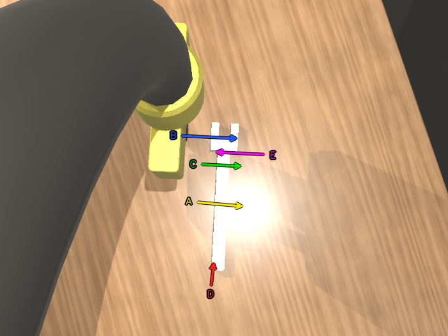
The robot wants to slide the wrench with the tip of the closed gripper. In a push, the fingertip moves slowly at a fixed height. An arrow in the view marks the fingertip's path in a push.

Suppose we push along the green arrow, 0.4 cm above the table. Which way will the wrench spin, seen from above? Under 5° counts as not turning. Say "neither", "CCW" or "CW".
CW

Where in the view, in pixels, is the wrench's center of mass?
[221, 189]

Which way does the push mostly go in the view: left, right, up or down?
right

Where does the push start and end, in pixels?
From [202, 164] to [239, 166]
